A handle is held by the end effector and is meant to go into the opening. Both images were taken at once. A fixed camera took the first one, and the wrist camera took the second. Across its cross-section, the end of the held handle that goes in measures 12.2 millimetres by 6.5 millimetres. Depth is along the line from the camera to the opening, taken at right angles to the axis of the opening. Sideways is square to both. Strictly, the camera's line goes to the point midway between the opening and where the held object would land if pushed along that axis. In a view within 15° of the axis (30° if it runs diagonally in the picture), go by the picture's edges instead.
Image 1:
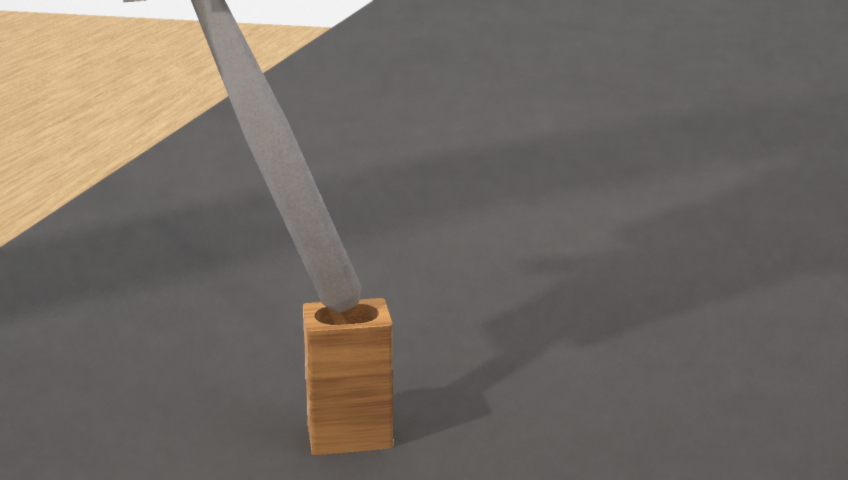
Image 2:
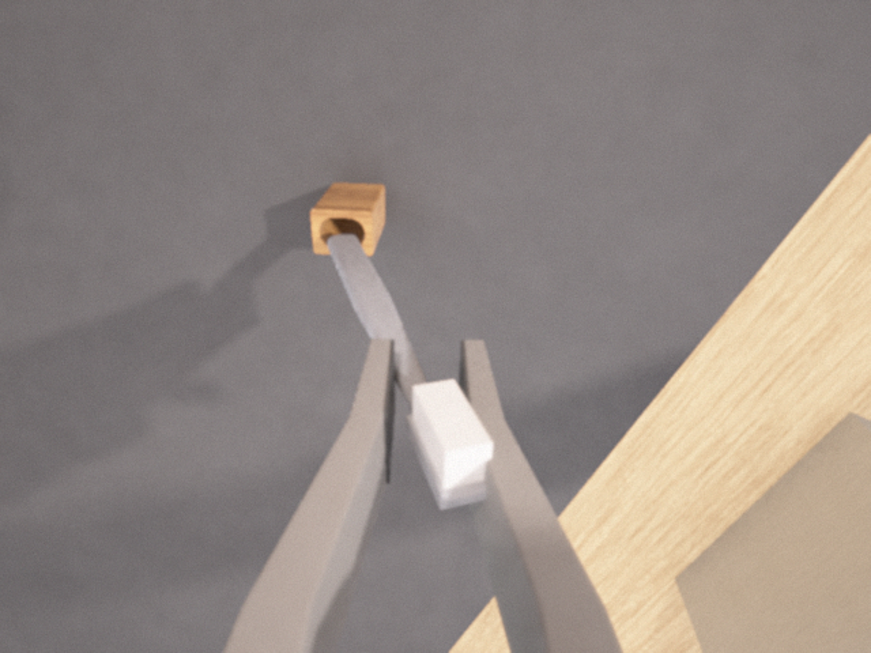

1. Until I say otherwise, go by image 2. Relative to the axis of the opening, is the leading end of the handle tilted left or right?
Left

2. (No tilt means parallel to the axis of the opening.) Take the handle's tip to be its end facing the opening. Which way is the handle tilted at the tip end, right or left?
Left

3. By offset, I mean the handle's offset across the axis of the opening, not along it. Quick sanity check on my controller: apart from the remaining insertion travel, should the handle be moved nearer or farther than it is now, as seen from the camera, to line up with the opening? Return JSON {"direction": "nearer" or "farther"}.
{"direction": "nearer"}

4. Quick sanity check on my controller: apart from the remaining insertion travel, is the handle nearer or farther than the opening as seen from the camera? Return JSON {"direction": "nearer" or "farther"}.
{"direction": "farther"}
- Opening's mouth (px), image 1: (346, 314)
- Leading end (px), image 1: (347, 306)
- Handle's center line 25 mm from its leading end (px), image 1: (313, 233)
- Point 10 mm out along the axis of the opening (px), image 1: (346, 282)
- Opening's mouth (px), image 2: (342, 233)
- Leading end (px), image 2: (341, 239)
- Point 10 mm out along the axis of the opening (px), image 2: (337, 242)
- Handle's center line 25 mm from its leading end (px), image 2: (352, 263)
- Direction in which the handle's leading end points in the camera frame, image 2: [-0.31, -0.47, 0.82]
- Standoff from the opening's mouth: 1 mm
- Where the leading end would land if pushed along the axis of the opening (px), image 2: (341, 238)
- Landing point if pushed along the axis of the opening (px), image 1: (347, 311)
